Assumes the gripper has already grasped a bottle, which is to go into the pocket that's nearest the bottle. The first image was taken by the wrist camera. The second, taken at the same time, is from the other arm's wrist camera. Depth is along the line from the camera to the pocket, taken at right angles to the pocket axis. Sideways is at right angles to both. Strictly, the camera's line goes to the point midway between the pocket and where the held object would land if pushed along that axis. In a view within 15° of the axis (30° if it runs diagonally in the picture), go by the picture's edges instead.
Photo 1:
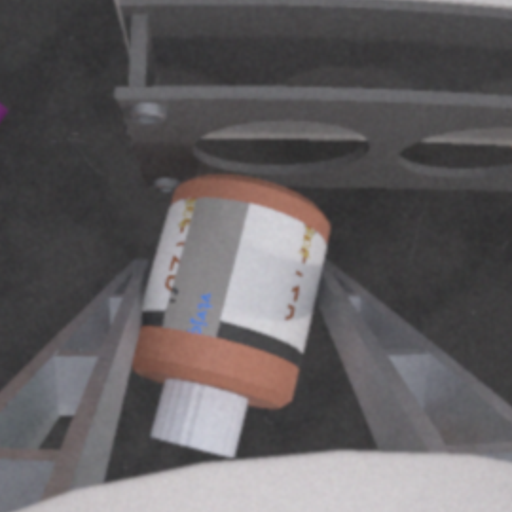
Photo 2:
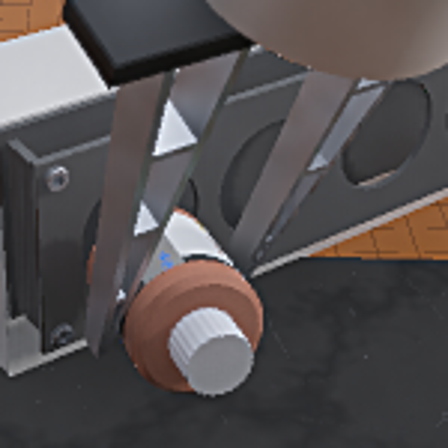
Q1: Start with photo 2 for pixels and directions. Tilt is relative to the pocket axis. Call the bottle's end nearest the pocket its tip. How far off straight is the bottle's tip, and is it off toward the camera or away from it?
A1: 14°, away from the camera
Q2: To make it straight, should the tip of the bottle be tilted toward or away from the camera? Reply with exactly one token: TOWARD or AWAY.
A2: TOWARD
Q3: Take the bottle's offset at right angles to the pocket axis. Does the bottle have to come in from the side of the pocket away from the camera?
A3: No
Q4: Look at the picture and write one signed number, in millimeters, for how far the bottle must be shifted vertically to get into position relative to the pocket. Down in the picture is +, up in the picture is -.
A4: -5.7 mm
